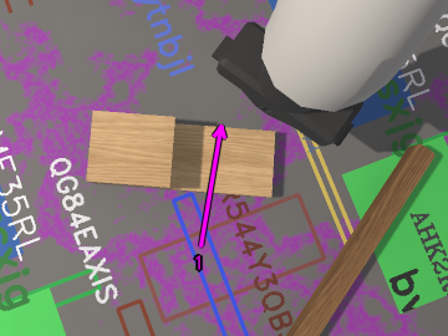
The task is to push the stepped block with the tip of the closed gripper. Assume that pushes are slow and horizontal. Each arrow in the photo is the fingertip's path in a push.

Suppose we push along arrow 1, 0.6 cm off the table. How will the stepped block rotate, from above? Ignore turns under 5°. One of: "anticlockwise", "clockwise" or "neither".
anticlockwise
